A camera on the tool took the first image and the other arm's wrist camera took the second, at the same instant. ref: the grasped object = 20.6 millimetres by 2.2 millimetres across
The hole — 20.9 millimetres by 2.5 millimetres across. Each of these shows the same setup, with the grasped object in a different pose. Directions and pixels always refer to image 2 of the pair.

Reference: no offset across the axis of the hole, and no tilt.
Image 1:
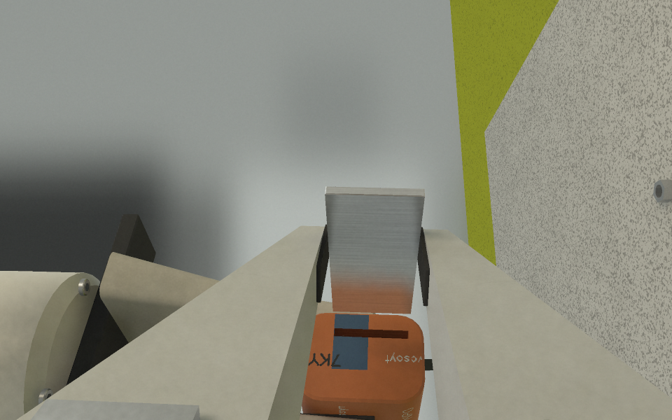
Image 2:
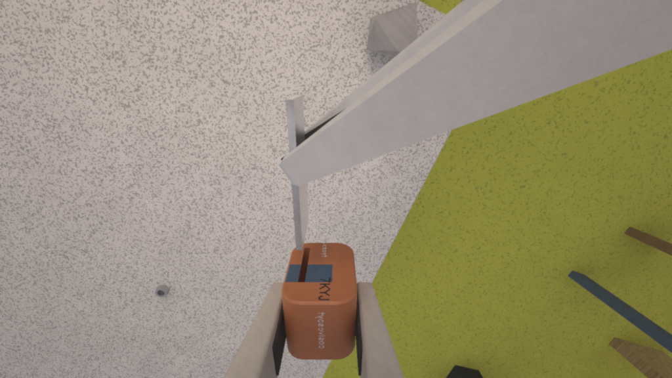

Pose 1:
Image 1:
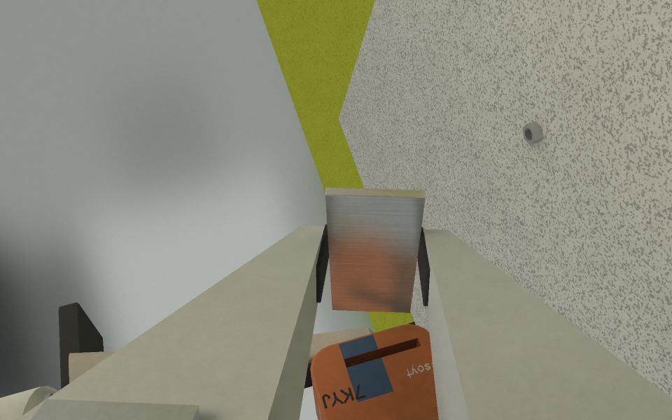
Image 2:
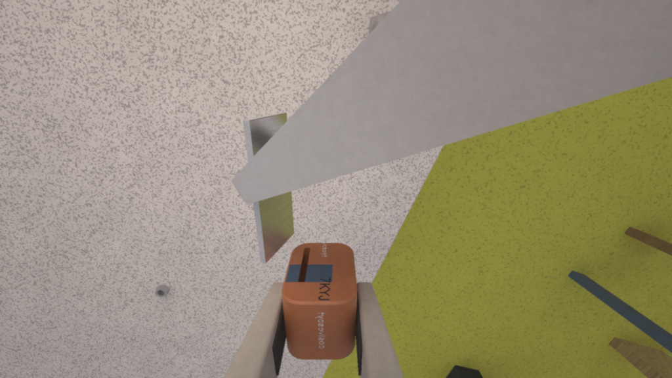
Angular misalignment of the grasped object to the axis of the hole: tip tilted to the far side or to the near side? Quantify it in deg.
0°
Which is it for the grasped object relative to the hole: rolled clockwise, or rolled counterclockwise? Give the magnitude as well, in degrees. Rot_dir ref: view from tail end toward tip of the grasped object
20° clockwise
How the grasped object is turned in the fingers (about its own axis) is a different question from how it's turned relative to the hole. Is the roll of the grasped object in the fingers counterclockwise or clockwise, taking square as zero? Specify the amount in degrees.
0°
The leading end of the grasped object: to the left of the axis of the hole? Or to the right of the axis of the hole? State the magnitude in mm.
9.4 mm left
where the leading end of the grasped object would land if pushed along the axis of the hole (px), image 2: (280, 263)
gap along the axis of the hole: 7.8 mm

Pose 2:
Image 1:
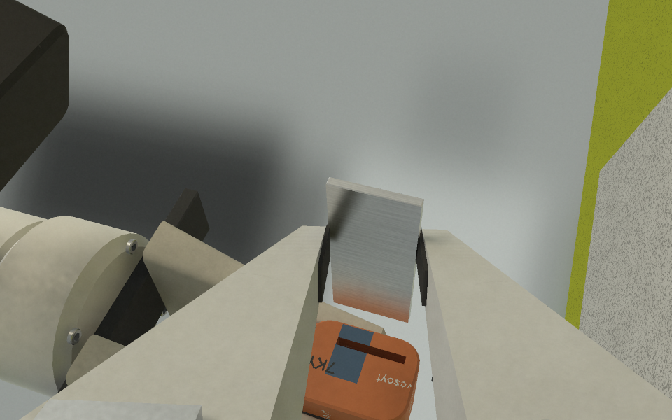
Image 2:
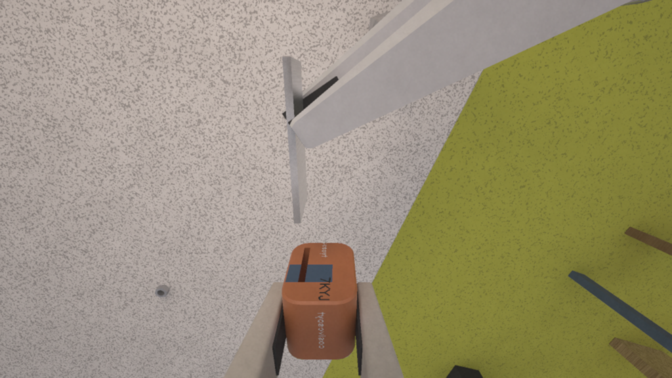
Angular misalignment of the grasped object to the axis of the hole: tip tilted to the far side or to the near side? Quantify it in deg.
0°
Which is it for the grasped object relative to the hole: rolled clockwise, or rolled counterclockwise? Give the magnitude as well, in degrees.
0°
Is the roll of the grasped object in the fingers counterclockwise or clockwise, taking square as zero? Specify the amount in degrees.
15° clockwise
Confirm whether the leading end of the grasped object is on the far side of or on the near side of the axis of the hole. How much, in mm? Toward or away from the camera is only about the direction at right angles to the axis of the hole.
0.1 mm to the near side
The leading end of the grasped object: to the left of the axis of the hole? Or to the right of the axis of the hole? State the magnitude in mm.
0.1 mm left
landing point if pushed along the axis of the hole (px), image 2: (304, 263)
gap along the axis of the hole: 23.9 mm

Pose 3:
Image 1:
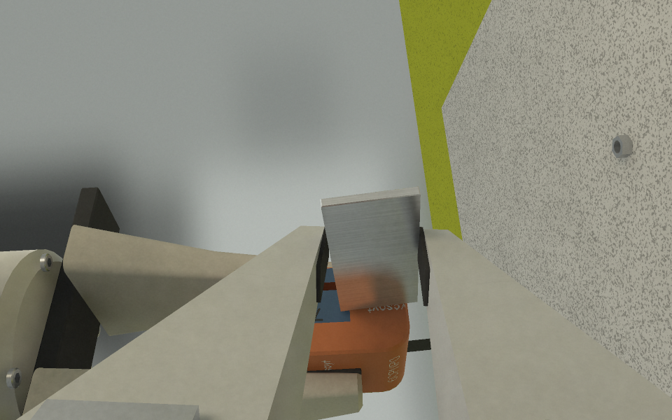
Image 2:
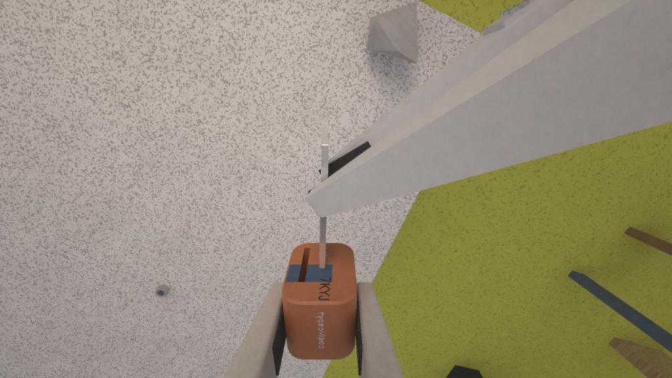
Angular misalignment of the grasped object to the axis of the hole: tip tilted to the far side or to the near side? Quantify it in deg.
4° to the far side
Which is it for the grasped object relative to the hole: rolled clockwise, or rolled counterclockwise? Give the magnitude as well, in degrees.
3° counterclockwise
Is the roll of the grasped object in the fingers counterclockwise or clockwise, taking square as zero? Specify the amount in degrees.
8° counterclockwise
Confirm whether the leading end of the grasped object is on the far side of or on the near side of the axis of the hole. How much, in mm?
6.3 mm to the far side
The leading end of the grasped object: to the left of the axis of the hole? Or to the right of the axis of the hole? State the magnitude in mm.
7.2 mm right
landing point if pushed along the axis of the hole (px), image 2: (322, 252)
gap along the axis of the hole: 0.8 mm

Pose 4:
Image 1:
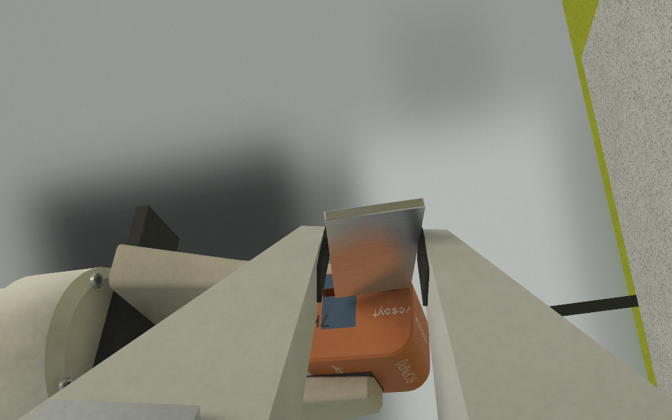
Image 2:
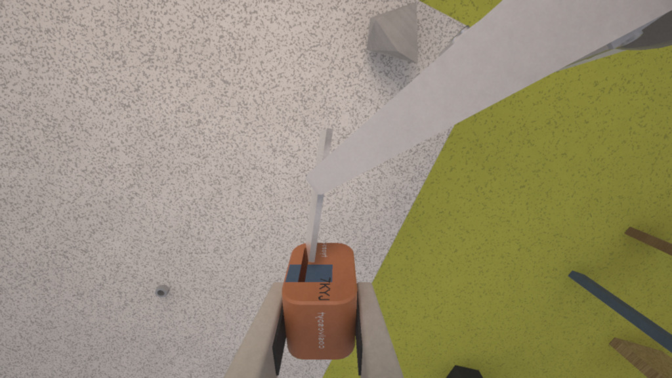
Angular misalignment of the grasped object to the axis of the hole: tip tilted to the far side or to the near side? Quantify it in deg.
13° to the near side
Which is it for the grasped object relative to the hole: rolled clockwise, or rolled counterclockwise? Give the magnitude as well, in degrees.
9° counterclockwise
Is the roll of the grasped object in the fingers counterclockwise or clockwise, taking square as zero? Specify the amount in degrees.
10° counterclockwise
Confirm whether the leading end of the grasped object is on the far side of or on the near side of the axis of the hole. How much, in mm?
4.1 mm to the far side
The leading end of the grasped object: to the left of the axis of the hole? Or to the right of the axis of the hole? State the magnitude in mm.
2.2 mm right
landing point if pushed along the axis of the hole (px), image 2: (309, 256)
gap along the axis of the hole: 2.5 mm
